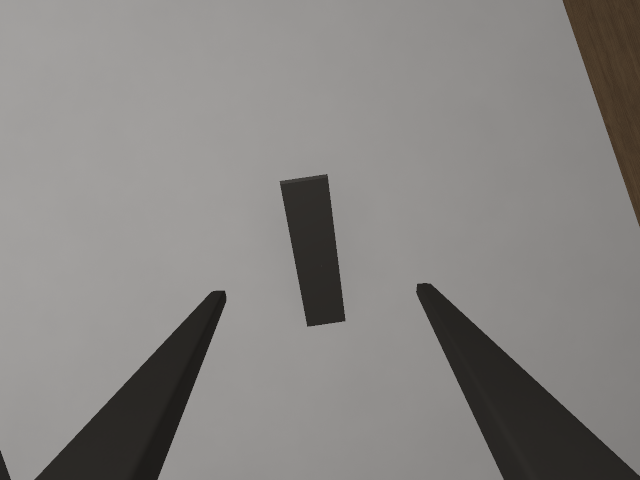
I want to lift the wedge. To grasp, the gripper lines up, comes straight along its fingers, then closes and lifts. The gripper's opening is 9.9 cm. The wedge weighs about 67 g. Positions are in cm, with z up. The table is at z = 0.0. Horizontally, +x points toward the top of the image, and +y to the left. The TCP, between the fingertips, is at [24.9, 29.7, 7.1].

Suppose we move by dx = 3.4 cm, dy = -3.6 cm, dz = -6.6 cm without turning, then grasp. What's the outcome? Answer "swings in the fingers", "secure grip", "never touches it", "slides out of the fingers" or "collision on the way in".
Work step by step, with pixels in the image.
Open fingertips: [302, 232] and [439, 227]
Their height above the table: 0.5 cm
Way in: a finger hits the wedge at [293, 252].
Answer: collision on the way in

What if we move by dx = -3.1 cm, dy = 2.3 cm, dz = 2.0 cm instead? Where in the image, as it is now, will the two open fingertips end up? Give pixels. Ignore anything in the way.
[164, 371] and [380, 363]

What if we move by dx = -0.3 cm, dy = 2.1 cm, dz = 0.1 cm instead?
[185, 301] and [377, 294]

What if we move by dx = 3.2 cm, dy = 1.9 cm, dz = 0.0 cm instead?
[189, 233] and [380, 227]

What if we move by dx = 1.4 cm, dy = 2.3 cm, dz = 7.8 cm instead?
[59, 297] and [419, 284]

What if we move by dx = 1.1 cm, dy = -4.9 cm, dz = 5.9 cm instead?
[321, 294] and [617, 283]

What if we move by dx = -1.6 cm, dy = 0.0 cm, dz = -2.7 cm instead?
[239, 312] and [402, 306]

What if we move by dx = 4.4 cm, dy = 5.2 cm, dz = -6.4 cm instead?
[179, 218] and [316, 213]

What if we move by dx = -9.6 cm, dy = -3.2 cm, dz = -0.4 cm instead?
[288, 473] and [473, 466]
